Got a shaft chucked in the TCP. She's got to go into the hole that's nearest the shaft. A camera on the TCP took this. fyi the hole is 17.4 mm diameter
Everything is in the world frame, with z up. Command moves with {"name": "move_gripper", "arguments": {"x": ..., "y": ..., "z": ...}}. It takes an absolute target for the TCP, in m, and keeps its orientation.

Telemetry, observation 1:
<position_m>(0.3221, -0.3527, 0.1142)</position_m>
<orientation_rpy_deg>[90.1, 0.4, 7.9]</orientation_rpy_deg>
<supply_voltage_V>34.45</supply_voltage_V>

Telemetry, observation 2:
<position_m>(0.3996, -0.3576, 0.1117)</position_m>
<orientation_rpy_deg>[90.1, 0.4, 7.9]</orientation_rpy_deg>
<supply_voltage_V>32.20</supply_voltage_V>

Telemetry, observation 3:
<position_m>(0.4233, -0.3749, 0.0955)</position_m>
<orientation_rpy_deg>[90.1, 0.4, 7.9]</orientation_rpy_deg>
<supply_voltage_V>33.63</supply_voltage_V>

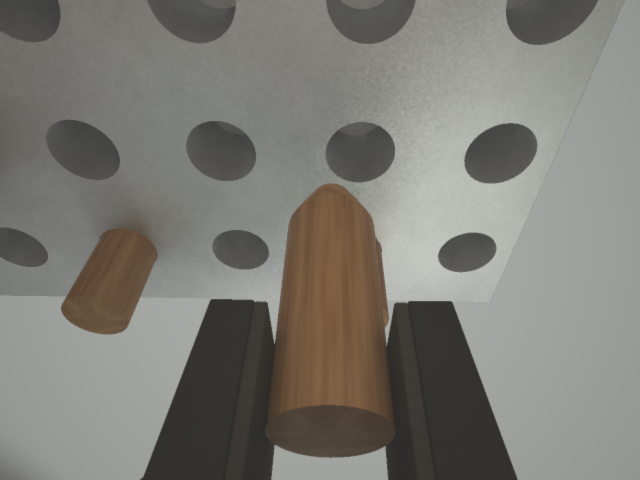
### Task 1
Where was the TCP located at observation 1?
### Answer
(0.3221, -0.3527, 0.1142)

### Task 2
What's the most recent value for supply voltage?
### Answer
33.63 V

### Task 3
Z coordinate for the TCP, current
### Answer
0.0955 m
